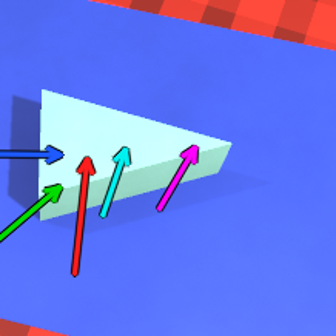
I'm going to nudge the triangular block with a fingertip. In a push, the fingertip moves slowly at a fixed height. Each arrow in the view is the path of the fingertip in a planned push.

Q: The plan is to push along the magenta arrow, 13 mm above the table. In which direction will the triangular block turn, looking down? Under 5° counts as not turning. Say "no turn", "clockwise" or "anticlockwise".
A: anticlockwise
